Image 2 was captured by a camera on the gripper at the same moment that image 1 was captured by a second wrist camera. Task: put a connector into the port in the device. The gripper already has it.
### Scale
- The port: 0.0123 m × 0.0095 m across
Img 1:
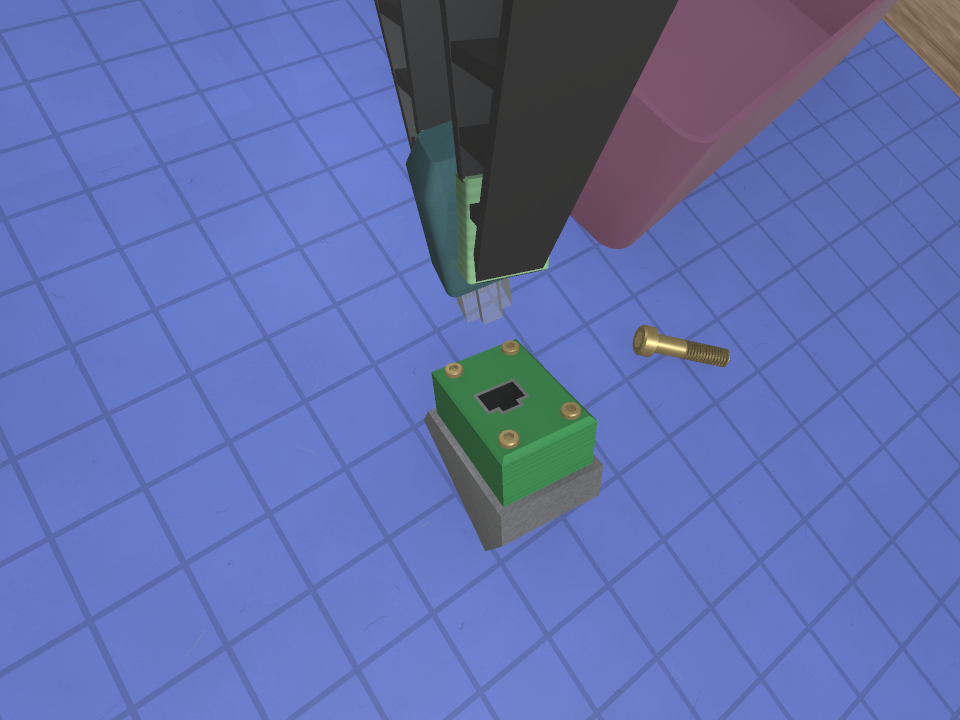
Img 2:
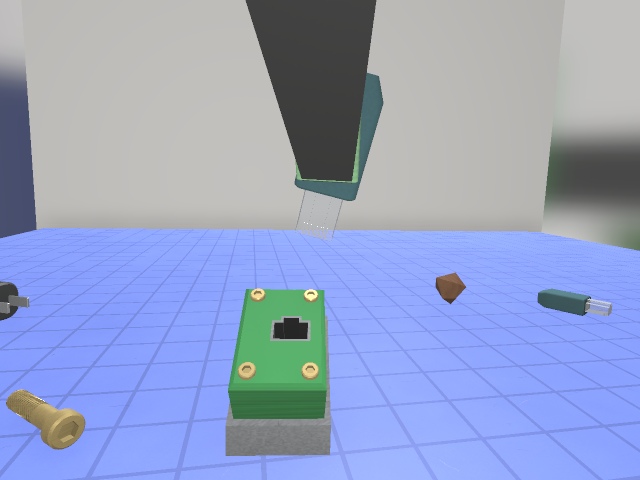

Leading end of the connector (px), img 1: (484, 304)
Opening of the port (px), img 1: (501, 395)
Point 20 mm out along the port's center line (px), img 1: (499, 344)
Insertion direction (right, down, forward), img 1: [0.05, 0.76, 0.65]
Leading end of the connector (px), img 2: (314, 233)
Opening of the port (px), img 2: (290, 330)
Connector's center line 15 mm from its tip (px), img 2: (325, 188)
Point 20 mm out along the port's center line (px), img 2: (290, 292)
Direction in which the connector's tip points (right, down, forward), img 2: [-0.25, 0.89, 0.39]
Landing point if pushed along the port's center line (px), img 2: (310, 316)
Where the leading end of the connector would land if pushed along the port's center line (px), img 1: (490, 418)
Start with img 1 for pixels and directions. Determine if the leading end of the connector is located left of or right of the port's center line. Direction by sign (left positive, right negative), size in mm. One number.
3
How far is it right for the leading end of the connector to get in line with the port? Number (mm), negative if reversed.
3
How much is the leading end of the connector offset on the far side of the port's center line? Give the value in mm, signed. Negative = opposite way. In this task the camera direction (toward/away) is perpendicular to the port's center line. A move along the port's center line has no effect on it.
-9
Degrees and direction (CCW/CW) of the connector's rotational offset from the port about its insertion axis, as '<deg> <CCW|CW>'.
8 CW
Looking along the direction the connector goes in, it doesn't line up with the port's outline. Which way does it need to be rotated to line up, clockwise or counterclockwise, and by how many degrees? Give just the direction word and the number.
counterclockwise 8
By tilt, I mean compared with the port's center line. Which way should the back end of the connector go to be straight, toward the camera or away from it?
Away from the camera, by 19°.
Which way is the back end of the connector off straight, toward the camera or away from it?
Toward the camera, by 19°.
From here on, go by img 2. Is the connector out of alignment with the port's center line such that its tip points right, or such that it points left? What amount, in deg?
Left, 12°
